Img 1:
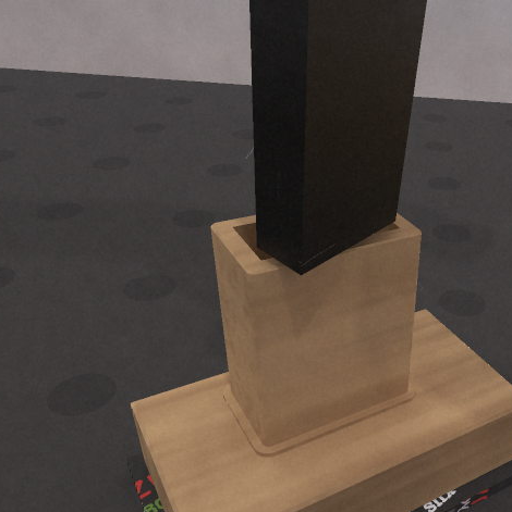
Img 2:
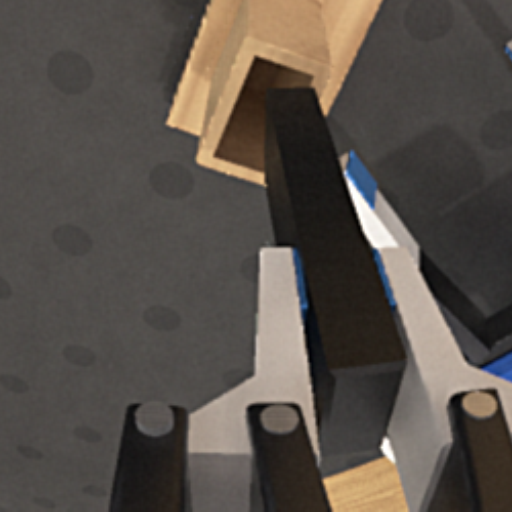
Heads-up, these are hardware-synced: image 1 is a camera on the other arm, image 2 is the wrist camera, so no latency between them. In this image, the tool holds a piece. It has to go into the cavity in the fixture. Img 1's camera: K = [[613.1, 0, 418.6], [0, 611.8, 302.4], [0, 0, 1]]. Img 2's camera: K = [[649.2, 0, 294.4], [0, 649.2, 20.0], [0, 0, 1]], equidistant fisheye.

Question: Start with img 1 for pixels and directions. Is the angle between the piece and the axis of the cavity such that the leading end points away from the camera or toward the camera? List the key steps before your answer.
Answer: If it were straight, the piece would be seen about 62° from end-on
It's seen about 55° from end-on
Its tail end leans 62 - 55 = 7° toward the camera, so its leading end points away from the camera
Answer: Away
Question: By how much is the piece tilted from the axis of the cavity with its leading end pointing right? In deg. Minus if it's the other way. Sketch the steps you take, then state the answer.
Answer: Leading end at (329,237)
30 mm back along its center line: (339,90)
If it were straight, that would be at (328,83)
The difference has a component of 9.7 px right
At about 5.92 px/mm, that's 9.7 / 5.92 = 1.6 mm
Its tail end leans asin(1.6 / 30) = 3° that way, so its leading end points left
Answer: -3
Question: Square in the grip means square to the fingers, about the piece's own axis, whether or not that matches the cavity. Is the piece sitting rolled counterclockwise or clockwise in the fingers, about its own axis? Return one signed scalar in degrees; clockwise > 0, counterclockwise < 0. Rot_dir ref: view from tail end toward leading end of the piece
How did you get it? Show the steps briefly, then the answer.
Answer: Across its leading end, its midline runs from (312,227) to (347,248)
Square in the fingers, that would run from (312,226) to (347,248)
So it's rolled about 2° counterclockwise
Answer: -2
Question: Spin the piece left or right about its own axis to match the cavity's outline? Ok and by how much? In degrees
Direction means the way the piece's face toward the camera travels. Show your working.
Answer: Across its leading end, its midline runs from (312,227) to (347,248)
Matched to the cavity, that would run from (319,224) to (341,250)
So it's rolled about 20° right
Answer: Left, 20°
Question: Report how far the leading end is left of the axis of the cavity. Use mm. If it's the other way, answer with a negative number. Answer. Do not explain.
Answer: -2.3
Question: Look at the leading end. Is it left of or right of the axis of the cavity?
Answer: Right
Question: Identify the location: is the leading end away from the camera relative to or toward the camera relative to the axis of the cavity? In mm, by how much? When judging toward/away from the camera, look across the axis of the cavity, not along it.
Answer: Toward, 6.9 mm
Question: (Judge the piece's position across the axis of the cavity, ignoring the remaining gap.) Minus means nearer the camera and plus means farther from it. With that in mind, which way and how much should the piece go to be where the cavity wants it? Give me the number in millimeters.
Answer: +6.9 mm
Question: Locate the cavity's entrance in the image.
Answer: (318,227)
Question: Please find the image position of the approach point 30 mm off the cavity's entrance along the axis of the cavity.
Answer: (315,80)
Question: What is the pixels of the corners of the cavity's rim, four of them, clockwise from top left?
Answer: (232,227), (364,200), (400,228), (261,260)
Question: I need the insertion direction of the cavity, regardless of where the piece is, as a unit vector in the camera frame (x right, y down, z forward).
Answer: [-0.07, 0.83, 0.55]
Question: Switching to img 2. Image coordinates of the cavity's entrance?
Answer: (261,118)
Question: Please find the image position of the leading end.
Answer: (287,133)
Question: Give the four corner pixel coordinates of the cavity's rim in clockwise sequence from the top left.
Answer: (254,54), (314,75), (268,175), (212,157)
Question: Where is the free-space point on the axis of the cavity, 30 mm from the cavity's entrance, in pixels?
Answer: (259,191)
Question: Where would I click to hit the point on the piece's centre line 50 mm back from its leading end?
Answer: (324,282)
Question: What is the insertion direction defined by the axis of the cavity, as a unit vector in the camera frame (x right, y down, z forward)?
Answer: [-0.03, -0.37, 0.93]
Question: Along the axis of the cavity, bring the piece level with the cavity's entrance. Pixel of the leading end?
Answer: (287,130)
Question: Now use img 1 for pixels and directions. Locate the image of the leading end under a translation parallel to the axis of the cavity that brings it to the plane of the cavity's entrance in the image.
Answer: (329,243)
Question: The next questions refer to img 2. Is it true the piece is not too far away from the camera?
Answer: No
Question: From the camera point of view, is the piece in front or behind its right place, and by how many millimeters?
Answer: Behind, 3.5 mm
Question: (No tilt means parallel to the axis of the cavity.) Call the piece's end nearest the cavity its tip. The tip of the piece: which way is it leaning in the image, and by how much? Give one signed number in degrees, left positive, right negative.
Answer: 7°
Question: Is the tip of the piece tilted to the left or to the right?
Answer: The tip is tilted to the left.
